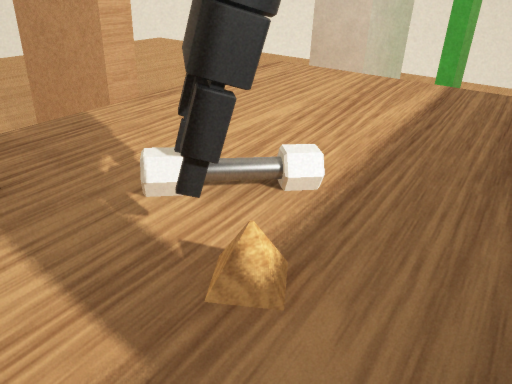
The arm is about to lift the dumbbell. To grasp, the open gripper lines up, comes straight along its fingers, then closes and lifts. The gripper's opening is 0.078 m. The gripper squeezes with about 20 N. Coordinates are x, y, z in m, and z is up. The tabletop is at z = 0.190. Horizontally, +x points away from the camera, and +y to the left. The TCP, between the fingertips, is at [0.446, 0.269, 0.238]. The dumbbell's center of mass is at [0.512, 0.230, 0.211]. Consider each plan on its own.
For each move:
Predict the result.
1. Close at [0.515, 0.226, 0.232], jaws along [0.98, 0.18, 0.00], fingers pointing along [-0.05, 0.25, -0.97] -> The fingers miss it, and close on air.
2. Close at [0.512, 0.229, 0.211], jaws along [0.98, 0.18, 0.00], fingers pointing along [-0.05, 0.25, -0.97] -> It's held firmly, and lifts cleanly.
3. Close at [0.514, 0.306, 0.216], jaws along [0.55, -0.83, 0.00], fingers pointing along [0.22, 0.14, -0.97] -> It slips out of the fingers as they lift.
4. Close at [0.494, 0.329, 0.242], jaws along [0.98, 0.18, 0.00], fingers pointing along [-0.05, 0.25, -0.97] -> The fingers miss it, and close on air.
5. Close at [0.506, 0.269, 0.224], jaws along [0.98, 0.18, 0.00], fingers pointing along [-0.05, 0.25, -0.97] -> It slips out as the fingers close.
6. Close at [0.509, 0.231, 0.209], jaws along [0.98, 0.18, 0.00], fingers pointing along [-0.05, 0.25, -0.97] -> It's held firmly, and lifts cleanly.
